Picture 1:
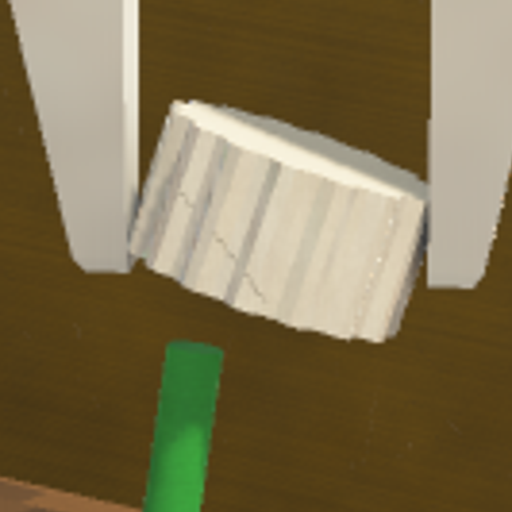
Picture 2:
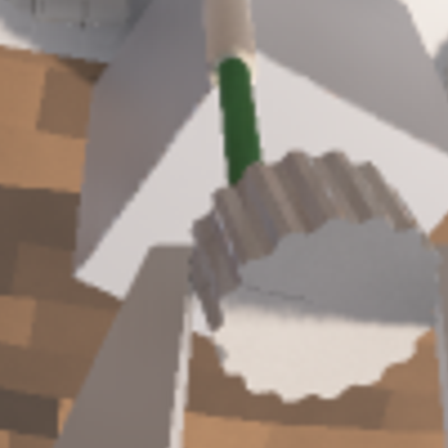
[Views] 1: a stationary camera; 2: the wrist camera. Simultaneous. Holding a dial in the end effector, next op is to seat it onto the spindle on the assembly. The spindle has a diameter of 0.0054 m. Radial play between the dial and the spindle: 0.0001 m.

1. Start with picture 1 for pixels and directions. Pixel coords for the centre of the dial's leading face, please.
(260, 287)
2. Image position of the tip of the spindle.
(195, 347)
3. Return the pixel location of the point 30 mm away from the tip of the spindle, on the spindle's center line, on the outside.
(240, 33)
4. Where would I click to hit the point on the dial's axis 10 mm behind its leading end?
(294, 190)
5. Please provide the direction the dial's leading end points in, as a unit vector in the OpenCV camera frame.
[-0.33, 0.93, 0.16]
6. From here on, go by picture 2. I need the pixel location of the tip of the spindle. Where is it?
(254, 248)
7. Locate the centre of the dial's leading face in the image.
(296, 242)
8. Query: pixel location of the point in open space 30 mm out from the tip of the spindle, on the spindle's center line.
(276, 415)
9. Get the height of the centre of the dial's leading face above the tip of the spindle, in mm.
5.8
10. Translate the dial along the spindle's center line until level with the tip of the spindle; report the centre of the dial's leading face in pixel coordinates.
(291, 215)
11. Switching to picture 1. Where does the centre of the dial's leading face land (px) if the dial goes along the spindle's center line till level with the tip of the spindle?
(251, 347)
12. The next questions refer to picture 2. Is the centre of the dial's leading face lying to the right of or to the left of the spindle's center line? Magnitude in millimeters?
5.2 mm right
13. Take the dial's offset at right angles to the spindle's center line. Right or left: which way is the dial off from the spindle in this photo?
It's off to the right.
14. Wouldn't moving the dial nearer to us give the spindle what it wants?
No
